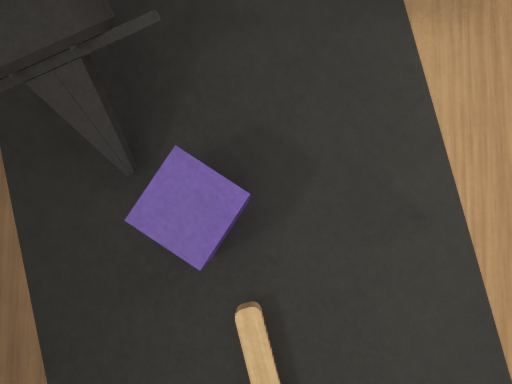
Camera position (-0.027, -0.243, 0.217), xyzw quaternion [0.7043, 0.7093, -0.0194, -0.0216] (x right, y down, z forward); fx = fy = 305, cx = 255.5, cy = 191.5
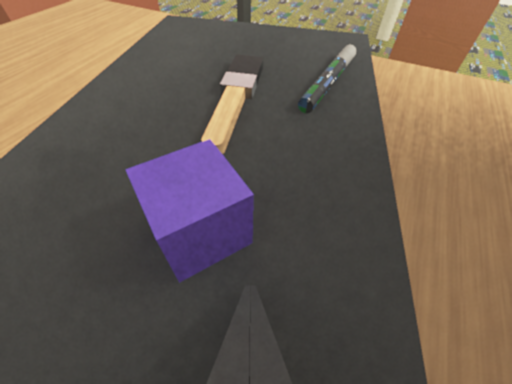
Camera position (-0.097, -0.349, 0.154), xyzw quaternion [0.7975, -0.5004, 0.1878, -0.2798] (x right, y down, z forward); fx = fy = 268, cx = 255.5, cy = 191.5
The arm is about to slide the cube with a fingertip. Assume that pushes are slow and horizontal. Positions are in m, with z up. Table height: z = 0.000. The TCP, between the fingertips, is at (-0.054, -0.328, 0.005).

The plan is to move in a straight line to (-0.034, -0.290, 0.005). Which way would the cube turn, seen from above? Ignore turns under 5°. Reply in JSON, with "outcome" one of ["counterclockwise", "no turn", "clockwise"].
{"outcome": "no turn"}
